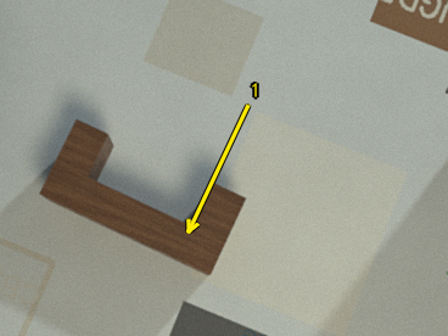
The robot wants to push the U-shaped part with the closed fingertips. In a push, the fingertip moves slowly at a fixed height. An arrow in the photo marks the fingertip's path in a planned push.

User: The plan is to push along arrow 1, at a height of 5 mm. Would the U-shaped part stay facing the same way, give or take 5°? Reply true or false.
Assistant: false
